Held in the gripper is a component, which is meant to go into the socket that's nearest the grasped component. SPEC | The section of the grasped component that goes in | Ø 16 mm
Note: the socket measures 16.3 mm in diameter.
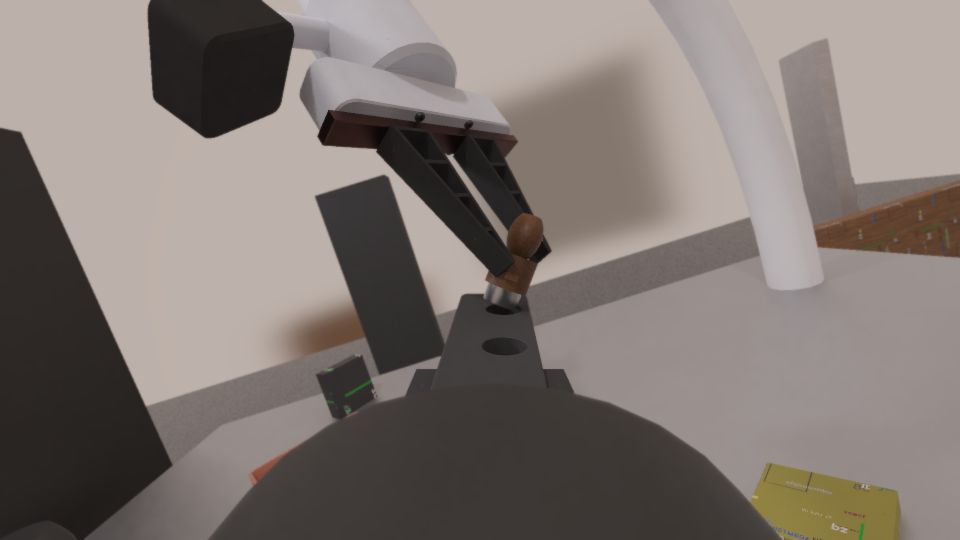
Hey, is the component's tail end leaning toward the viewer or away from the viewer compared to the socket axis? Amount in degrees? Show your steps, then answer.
If it were straight, the component would be seen about 72° from end-on
It's seen about 83° from end-on
Its tail end leans 83 - 72 = 11° away from the viewer, so its tip points toward the viewer
Final answer: 11° away
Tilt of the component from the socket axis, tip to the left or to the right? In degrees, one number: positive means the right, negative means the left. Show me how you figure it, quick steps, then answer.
Tip at (499, 303)
30 mm back along its center line: (522, 241)
If it were straight, that would be at (499, 238)
The difference has a component of 23.2 px to the right
At about 2.25 px/mm, that's 23.2 / 2.25 = 10.3 mm
Its tail end leans asin(10.3 / 30) = 20° that way, so its tip points to the left
Final answer: -20
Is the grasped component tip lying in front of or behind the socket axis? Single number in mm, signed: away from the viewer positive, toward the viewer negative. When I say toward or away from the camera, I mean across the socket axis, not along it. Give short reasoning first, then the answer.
Tip at (499, 303), socket at (503, 308)
Gap along the axis ≈ 3.0 mm
Pushed straight in, it lands at (499, 310)
Its miss has a component of 1.3 px toward the viewer
Scale that way ≈ 0.69 px/mm
Offset = 1.3 / 0.69 = 1.9 mm
Final answer: -1.9
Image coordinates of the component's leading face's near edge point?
(500, 306)
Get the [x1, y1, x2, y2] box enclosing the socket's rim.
[485, 303, 521, 314]
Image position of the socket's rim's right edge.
(521, 309)
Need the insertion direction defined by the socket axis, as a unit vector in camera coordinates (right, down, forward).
[0.00, 0.97, 0.23]
